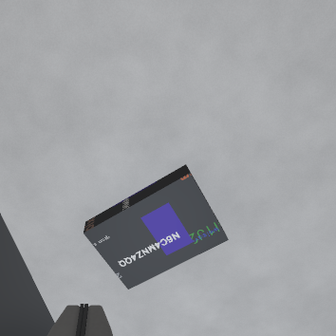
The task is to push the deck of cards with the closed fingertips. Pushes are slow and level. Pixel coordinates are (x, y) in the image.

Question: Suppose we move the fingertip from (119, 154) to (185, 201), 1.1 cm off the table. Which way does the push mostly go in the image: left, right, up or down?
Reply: right

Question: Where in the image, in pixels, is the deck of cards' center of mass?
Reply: (155, 230)

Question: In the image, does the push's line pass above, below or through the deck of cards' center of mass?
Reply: Above it

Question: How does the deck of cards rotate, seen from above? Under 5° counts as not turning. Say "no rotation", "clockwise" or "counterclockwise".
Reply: clockwise
